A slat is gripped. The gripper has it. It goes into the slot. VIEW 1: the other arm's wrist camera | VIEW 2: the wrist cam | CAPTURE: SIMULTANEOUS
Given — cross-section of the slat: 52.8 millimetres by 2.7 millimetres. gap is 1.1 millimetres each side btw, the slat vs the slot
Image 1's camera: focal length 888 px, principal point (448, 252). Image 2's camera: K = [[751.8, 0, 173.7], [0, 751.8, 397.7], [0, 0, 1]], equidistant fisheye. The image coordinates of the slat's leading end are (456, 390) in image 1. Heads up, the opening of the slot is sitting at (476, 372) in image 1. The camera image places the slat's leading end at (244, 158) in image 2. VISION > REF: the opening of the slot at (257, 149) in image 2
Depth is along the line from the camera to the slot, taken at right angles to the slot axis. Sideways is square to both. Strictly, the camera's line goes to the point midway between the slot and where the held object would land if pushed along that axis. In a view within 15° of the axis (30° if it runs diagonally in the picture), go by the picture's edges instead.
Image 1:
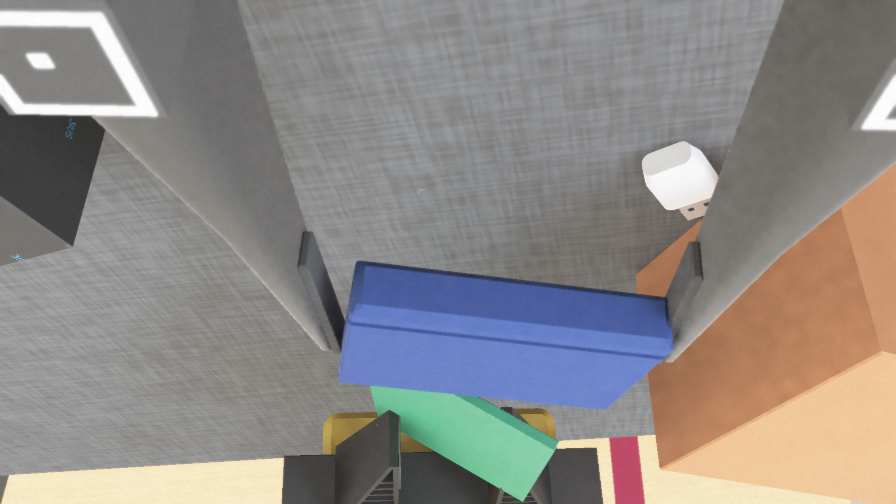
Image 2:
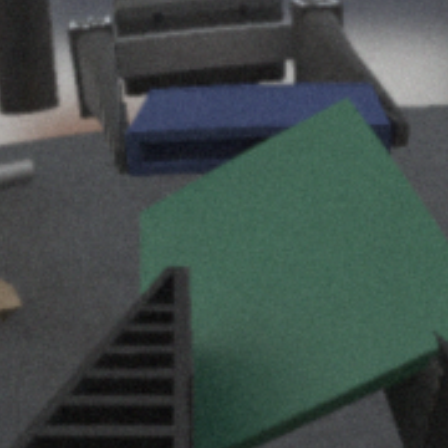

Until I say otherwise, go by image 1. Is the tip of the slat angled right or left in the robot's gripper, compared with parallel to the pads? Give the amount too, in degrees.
2.2 degrees left
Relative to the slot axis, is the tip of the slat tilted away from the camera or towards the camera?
Towards
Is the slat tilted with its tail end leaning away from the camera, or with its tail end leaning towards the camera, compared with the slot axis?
Away
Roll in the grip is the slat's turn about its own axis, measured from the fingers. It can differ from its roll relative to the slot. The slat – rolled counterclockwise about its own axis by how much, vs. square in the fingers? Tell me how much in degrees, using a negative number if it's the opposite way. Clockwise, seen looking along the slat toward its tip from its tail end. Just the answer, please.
31.7
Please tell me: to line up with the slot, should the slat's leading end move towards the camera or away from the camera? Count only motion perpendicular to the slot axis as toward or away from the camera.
Away
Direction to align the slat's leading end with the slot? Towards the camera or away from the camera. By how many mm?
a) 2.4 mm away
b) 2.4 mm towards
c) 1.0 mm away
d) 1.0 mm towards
a
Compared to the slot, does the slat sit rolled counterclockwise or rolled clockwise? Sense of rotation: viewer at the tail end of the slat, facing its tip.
Counterclockwise
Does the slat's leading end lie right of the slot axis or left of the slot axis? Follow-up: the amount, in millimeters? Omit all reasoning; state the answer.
1.7 mm left
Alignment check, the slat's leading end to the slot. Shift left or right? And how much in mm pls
1.7 mm right
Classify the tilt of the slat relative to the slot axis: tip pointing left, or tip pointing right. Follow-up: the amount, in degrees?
6.2 degrees left
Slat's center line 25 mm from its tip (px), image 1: (454, 414)
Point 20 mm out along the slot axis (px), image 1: (460, 398)
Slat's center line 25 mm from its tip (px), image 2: (260, 210)
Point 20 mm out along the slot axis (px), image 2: (255, 181)
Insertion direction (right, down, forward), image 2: [0.12, -0.62, 0.77]
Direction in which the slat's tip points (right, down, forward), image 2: [-0.04, -0.66, 0.75]
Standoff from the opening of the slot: 10.1 mm
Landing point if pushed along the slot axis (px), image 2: (246, 144)
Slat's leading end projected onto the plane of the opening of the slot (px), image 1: (464, 376)
